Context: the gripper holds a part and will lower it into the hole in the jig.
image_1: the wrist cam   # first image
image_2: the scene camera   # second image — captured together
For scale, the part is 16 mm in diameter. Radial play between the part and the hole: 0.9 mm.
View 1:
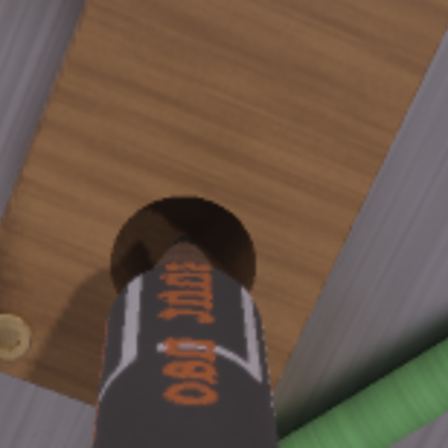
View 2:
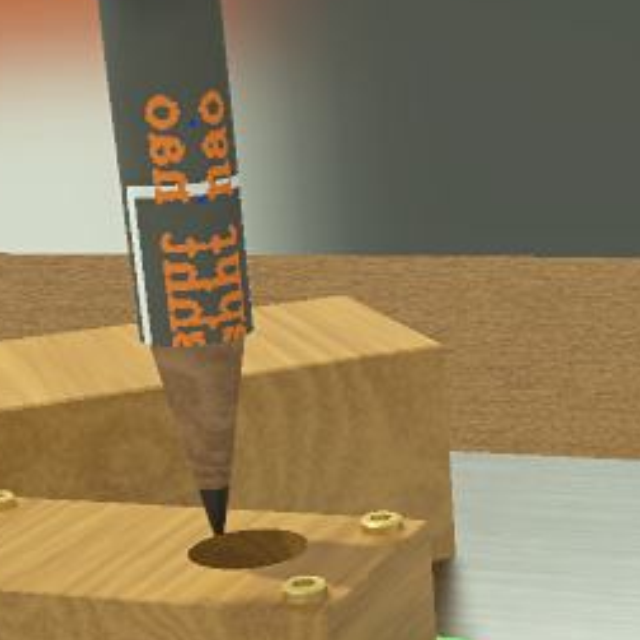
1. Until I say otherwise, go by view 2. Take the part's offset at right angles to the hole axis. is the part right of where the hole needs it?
no

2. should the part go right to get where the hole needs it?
yes
